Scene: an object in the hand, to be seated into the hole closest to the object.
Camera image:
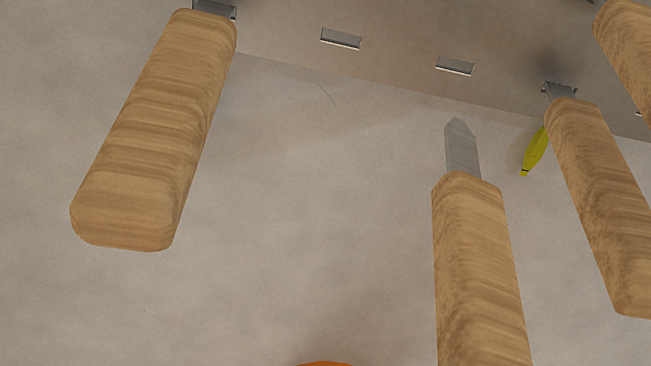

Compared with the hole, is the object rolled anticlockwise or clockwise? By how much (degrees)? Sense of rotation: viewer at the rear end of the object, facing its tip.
clockwise, 13°
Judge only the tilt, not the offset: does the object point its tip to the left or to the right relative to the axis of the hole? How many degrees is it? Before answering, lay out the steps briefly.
Tip at (458, 119)
50 mm back along its center line: (469, 218)
If it were straight, that would be at (478, 223)
The difference has a component of 8.7 px to the left
At about 3.58 px/mm, that's 8.7 / 3.58 = 2.4 mm
Its rear end leans asin(2.4 / 50) = 3° that way, so its tip points to the right
Answer: right, 3°
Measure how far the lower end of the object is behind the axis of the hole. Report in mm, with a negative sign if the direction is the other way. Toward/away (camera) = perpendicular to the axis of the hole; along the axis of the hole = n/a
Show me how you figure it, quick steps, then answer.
Tip at (458, 119), hole at (455, 66)
Gap along the axis ≈ 28.8 mm
Pushed straight in, it lands at (449, 75)
Its miss has a component of 8.0 px away from the viewer
Scale that way ≈ 2.31 px/mm
Offset = 8.0 / 2.31 = 3.5 mm
Answer: 3.5
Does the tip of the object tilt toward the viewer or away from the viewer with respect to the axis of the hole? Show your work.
If it were straight, the object would be seen about 36° from end-on
It's seen about 33° from end-on
Its rear end leans 36 - 33 = 3° toward the viewer, so its tip points away from the viewer
Answer: away
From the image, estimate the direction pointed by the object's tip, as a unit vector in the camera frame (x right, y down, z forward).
[-0.01, -0.66, 0.75]
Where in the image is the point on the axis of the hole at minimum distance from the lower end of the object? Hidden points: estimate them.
(465, 109)
